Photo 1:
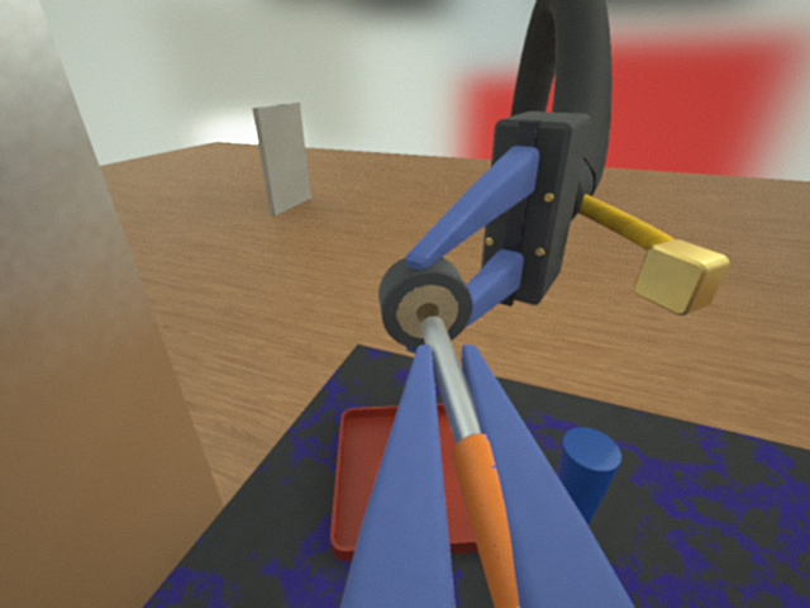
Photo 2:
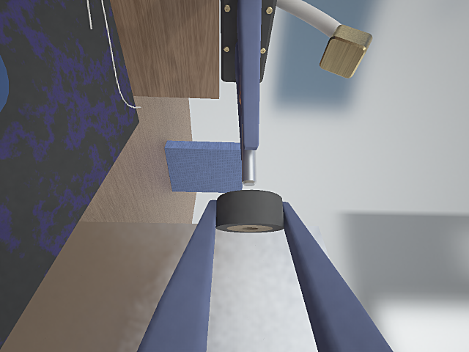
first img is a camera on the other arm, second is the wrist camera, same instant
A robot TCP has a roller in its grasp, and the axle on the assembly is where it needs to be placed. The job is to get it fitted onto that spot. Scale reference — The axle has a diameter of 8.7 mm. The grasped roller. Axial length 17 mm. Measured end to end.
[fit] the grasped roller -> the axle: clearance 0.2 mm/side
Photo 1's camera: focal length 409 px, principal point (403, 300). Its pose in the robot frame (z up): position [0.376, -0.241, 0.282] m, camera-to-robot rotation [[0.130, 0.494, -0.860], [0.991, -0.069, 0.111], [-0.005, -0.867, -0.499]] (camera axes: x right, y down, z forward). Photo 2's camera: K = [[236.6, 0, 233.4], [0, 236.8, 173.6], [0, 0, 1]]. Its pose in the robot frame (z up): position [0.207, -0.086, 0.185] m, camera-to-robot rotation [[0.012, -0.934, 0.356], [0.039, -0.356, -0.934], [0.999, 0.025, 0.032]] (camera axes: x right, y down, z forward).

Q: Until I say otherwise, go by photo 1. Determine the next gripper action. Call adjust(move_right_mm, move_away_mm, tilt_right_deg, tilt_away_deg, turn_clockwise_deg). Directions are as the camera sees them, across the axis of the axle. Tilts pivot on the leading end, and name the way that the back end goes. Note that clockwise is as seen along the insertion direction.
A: adjust(-0.1, 0.0, 0, 0, 0)
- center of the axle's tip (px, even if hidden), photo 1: (431, 324)
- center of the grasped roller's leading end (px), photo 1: (427, 312)
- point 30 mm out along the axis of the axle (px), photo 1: (418, 287)
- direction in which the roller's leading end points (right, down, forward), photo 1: [0.13, 0.49, -0.86]
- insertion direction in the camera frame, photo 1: [0.13, 0.49, -0.86]
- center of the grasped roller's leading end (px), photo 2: (249, 198)
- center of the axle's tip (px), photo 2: (249, 184)
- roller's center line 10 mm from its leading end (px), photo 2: (249, 216)
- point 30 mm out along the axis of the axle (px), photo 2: (249, 238)
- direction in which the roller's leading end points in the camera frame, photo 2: [0.01, -0.93, 0.36]
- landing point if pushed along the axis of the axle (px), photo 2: (249, 184)
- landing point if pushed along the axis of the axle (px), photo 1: (431, 324)
